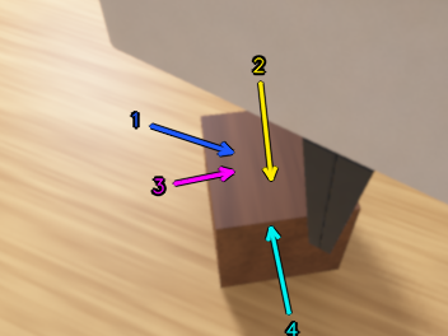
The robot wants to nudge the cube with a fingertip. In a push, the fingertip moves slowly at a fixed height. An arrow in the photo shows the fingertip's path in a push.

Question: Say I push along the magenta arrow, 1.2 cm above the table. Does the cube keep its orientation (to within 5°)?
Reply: No.
